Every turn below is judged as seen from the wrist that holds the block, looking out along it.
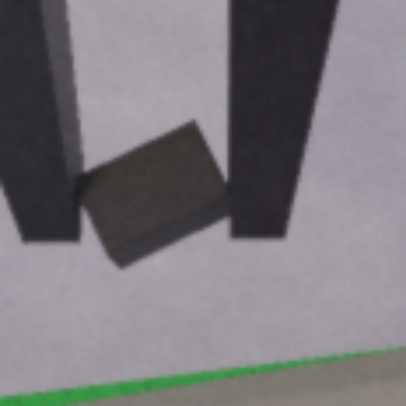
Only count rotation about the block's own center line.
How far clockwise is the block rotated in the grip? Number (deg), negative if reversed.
-25
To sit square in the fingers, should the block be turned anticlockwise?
no
